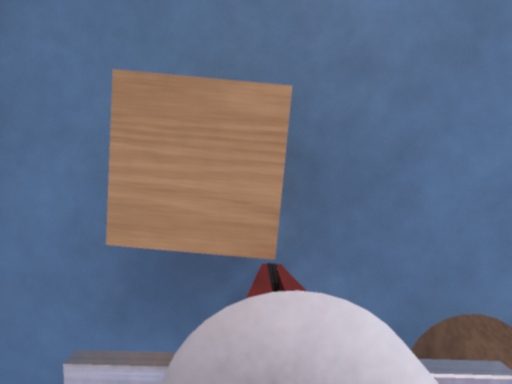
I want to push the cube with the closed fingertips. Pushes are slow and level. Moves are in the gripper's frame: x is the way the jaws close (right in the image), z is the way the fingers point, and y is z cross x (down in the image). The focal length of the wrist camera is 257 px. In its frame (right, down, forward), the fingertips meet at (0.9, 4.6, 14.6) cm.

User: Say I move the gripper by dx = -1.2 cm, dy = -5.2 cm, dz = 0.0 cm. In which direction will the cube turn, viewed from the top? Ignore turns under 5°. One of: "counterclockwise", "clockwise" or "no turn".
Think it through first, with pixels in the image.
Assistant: The push goes from (271, 272) to (252, 181).
In the image, it goes mostly up.
The center of mass is at (211, 167). Projected to the push's height, it's at (219, 168).
The push's line passes right of the center of mass.
Pushing up, right of the center of mass, turns it counterclockwise.
Answer: counterclockwise

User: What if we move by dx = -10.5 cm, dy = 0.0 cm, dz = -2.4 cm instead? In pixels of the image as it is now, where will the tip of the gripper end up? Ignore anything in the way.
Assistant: (51, 287)

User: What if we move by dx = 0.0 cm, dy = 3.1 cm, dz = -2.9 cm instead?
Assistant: (272, 361)

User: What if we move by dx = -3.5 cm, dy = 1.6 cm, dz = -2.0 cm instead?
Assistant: (201, 317)

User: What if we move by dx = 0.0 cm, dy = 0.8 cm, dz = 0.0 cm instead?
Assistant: (270, 285)
